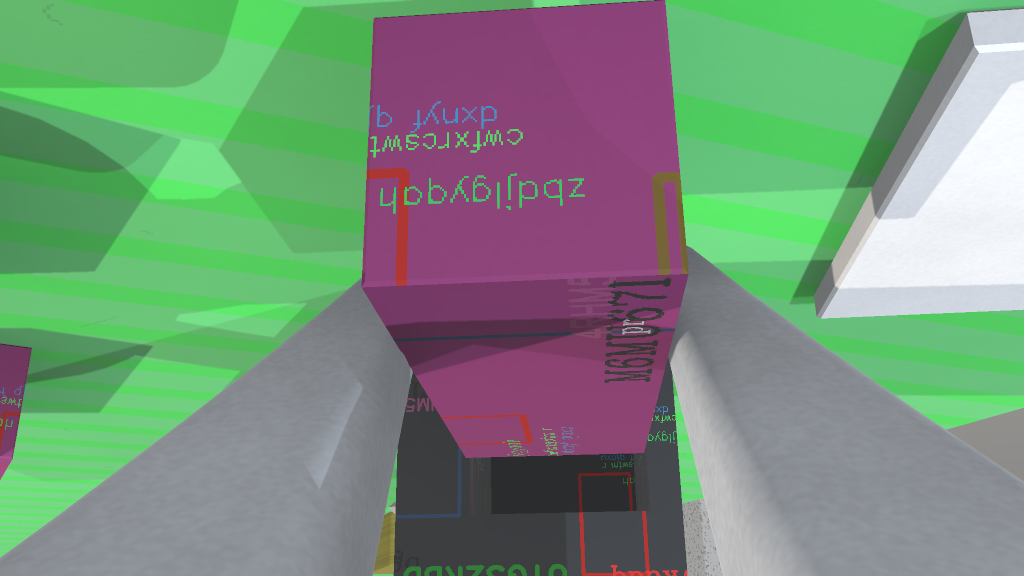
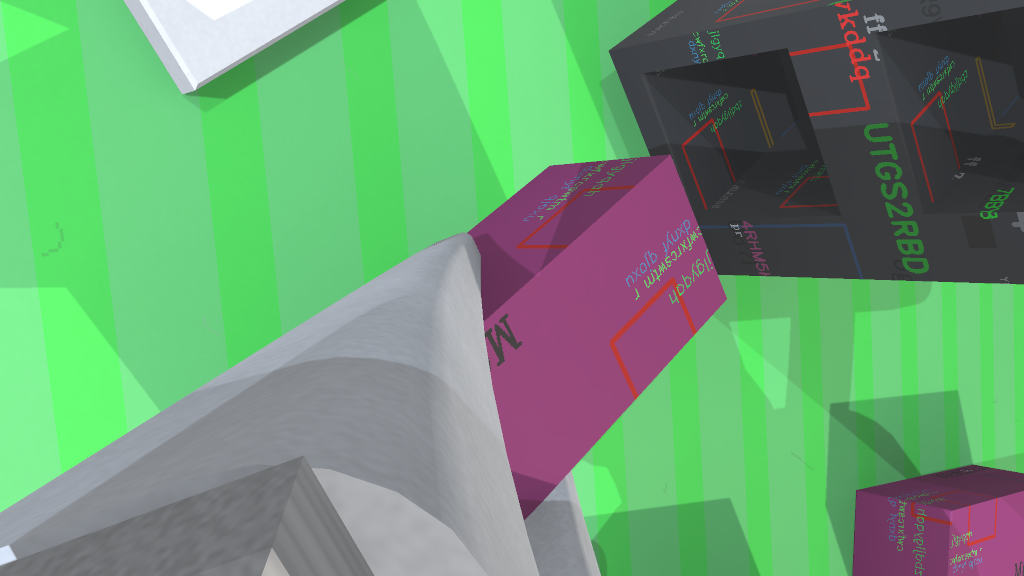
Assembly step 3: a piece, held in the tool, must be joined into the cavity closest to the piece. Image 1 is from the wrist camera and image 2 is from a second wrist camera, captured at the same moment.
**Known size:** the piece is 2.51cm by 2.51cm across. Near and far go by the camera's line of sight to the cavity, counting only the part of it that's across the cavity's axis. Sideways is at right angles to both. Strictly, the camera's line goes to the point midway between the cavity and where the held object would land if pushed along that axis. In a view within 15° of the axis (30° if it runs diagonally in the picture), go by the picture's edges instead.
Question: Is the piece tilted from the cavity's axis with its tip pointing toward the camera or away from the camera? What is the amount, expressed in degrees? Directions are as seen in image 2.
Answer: 0°
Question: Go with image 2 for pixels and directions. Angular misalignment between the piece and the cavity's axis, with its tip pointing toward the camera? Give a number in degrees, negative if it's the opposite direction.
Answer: 0
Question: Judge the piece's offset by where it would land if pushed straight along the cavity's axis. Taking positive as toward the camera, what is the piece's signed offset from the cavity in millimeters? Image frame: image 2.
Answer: -1 mm
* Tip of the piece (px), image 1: (551, 370)
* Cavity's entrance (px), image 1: (556, 424)
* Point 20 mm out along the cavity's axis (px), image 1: (553, 393)
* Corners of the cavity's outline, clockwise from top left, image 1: (470, 344), (639, 338), (650, 510), (469, 514)
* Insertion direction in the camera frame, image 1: [0.08, 0.36, 0.93]
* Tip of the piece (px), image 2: (637, 229)
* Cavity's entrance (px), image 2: (737, 142)
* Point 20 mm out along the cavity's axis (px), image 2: (672, 202)
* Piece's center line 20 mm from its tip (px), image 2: (559, 301)
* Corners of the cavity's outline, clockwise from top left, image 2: (640, 73), (787, 48), (841, 215), (696, 219)
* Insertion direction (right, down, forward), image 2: [0.65, -0.56, 0.52]
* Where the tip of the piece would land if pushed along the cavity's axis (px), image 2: (731, 142)
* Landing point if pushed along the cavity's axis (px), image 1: (557, 417)
